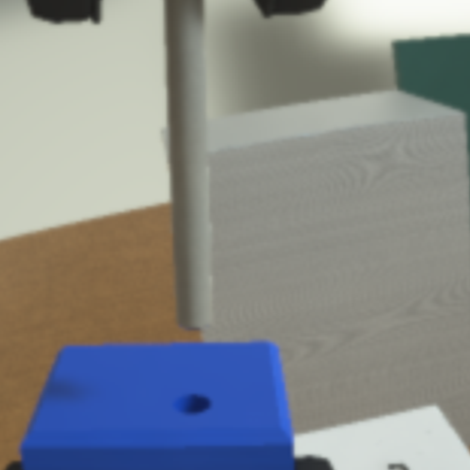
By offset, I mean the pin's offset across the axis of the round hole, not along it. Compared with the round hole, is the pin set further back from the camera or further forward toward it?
Further forward

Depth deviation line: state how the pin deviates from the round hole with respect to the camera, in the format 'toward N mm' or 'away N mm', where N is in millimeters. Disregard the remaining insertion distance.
toward 1.9 mm

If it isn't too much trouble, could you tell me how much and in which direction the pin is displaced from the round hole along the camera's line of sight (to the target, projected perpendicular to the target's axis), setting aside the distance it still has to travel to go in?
1.9 mm toward the camera

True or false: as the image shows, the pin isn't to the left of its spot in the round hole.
True

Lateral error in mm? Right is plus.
0.7 mm

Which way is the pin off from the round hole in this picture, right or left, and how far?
Right, 0.7 mm
